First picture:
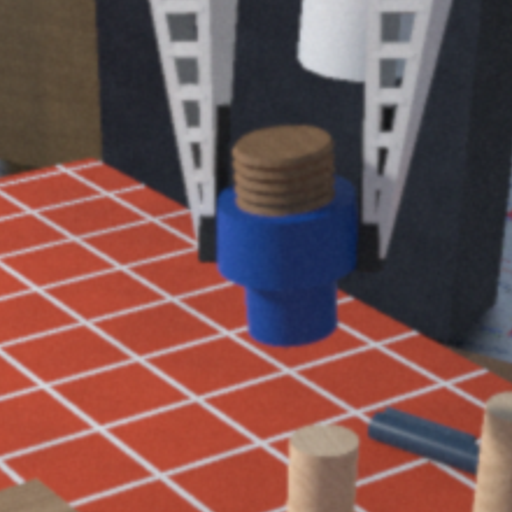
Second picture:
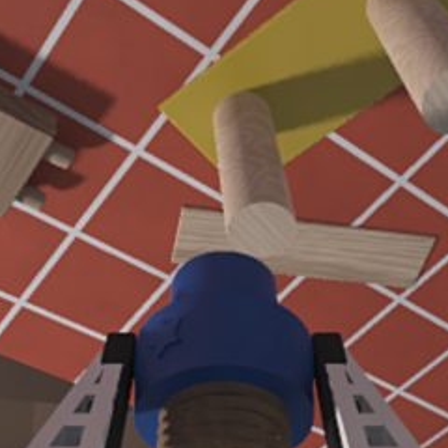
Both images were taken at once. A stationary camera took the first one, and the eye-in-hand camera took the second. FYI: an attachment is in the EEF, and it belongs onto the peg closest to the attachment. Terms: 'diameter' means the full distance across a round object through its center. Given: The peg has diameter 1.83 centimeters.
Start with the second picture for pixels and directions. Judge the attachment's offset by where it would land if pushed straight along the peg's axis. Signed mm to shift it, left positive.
-10.8 mm

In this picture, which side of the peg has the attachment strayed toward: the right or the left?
It has strayed toward the left.

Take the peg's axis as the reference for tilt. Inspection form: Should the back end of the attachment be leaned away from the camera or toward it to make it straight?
The back end should be leaned 3° toward the camera.

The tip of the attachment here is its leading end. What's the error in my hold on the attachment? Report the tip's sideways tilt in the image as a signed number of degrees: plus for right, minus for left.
4°

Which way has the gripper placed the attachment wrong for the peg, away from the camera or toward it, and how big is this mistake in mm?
Toward the camera, 7.7 mm.
